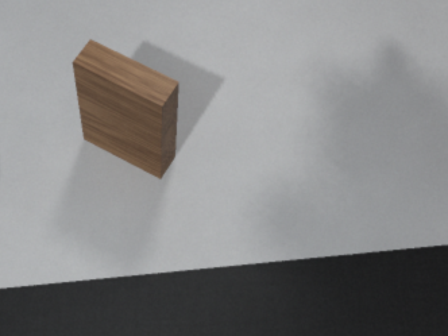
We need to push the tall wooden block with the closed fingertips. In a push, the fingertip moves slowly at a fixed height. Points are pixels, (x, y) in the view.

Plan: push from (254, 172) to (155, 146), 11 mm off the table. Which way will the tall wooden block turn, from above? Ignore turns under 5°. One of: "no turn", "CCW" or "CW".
no turn
